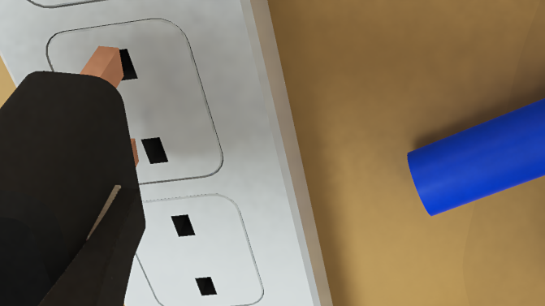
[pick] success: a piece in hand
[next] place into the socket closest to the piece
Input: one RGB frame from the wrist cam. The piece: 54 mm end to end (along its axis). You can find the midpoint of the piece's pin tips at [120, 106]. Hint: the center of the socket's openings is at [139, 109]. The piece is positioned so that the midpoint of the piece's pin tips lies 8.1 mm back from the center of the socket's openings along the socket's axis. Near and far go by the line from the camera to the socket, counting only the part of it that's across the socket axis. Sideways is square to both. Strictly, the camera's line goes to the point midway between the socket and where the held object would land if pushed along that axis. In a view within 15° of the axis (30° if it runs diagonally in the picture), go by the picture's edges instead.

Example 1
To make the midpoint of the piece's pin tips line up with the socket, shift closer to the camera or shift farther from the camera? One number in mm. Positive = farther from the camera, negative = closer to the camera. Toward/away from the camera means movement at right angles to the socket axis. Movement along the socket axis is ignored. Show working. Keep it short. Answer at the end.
Tip at [120, 106], socket at [139, 109]
Gap along the axis ≈ 8.1 mm
Pushed straight in, it lands at [131, 89]
Its miss has a component of 13.2 px closer to the camera
Scale that way ≈ 3.71 px/mm
Offset = 13.2 / 3.71 = 3.6 mm
Answer: +3.6
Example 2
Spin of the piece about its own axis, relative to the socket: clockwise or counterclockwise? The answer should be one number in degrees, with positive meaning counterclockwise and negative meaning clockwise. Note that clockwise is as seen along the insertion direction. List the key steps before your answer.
Across its tip, its midline runs from [111, 105] to [130, 107]
Matched to the socket, that would run from [112, 107] to [129, 105]
So it's rolled about 13° clockwise
Answer: -13
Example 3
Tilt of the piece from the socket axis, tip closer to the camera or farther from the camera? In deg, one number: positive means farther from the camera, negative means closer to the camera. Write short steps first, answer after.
If it were straight, the piece would be seen about 33° from end-on
It's seen about 38° from end-on
Its back end leans 38 - 33 = 5° farther from the camera, so its tip points closer to the camera
Answer: -5
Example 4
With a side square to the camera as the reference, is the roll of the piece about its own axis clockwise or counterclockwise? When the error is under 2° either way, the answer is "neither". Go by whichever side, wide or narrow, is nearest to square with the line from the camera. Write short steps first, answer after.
Across its tip, its midline runs from [111, 105] to [130, 107]
Square to the camera, that would run from [112, 101] to [129, 111]
So it's rolled about 31° counterclockwise
Answer: counterclockwise
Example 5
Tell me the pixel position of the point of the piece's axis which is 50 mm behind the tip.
[26, 277]
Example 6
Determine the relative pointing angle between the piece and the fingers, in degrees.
5°
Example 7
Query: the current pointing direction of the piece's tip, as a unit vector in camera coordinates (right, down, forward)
[0.06, -0.69, 0.72]
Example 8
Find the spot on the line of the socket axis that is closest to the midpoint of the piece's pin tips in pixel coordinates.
[129, 127]
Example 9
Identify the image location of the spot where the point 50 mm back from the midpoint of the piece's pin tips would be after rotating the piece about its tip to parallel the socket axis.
[26, 257]
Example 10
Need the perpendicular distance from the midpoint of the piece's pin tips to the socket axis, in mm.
5.1 mm
